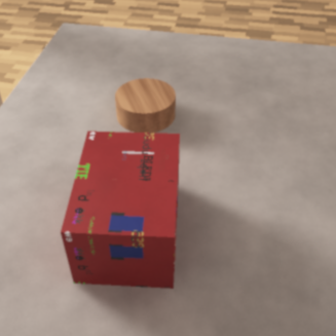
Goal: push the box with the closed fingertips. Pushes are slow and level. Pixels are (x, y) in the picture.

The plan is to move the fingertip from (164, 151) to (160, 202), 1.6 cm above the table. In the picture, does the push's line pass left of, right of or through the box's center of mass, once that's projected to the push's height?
Right of it

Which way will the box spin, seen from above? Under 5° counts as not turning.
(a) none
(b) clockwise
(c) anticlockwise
b
